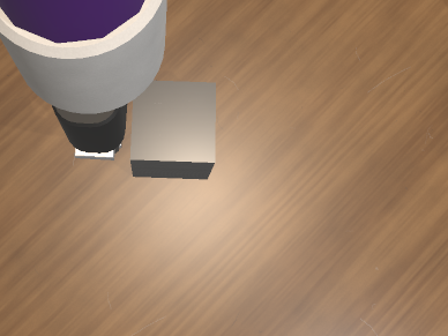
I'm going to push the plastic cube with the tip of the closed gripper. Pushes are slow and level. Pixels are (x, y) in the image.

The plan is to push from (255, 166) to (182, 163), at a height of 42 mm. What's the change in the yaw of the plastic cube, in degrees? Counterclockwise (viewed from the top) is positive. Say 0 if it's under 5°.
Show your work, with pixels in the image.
In the image, it goes mostly left.
The center of mass is at (172, 132). Projected to the push's height, it's at (173, 126).
The push's line passes below the center of mass.
Pushing left, below the center of mass, turns it clockwise.
Answer: -27
